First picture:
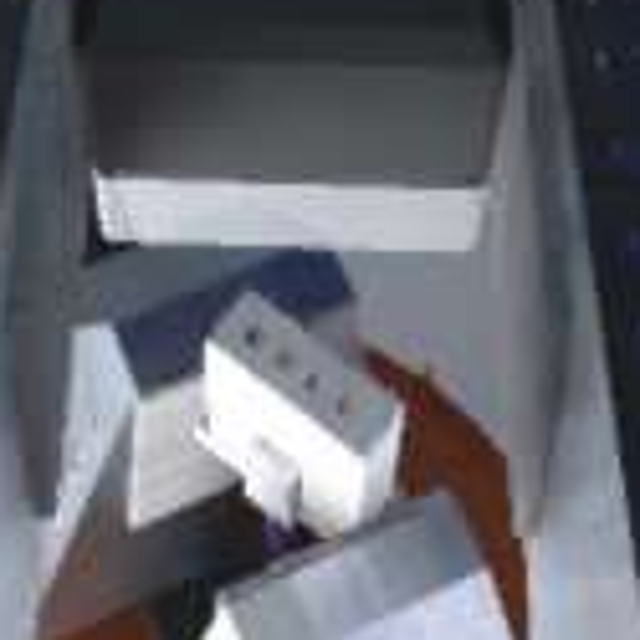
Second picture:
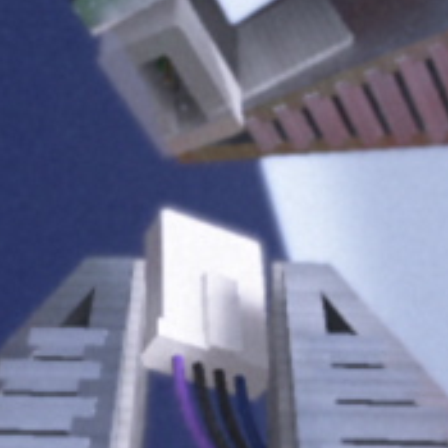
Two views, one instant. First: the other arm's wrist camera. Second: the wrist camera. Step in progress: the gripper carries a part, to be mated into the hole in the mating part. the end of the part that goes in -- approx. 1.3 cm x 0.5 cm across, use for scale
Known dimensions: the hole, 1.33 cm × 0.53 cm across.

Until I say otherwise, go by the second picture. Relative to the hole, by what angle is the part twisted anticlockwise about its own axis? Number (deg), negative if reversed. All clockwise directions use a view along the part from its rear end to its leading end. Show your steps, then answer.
Across its leading end, its midline runs from (153, 220) to (249, 255)
Matched to the hole, that would run from (177, 203) to (225, 271)
So it's rolled about 35° anticlockwise
Answer: +35
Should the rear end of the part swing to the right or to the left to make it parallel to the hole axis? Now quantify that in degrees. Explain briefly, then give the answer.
Leading end at (201, 238)
10 mm back along its center line: (205, 303)
If it were straight, that would be at (201, 304)
The difference has a component of 3.1 px to the right
At about 8.99 px/mm, that's 3.1 / 8.99 = 0.3 mm
Its rear end leans asin(0.3 / 10) = 2° that way, so its leading end points to the left
Answer: left, 2°
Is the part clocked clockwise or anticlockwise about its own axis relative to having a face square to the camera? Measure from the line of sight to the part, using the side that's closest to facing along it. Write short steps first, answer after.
Across its leading end, its midline runs from (153, 220) to (249, 255)
Square to the camera, that would run from (147, 241) to (256, 235)
So it's rolled about 31° clockwise
Answer: clockwise
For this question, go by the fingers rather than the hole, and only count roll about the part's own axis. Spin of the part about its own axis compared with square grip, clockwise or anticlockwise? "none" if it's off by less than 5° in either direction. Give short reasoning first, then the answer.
Across its leading end, its midline runs from (153, 220) to (249, 255)
Square in the fingers, that would run from (147, 239) to (256, 237)
So it's rolled about 28° clockwise
Answer: clockwise
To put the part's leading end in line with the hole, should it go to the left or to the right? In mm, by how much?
left, 4.2 mm
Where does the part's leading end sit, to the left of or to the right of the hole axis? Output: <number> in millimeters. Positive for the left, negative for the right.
-4.2
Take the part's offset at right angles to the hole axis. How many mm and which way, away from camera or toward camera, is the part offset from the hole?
0.8 mm toward the camera.
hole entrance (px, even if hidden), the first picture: (290, 137)
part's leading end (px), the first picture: (303, 371)
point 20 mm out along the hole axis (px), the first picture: (287, 266)
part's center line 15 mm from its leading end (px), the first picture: (300, 449)
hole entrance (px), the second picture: (171, 95)
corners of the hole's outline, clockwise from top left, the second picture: (131, 67), (166, 53), (209, 121), (176, 134)
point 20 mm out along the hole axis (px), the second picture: (168, 197)
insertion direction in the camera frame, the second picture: [0.02, -0.68, 0.73]
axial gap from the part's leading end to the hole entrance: 27.6 mm
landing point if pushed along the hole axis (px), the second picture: (201, 91)
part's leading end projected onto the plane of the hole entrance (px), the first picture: (309, 207)
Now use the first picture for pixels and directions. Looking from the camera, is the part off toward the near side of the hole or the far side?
Near side
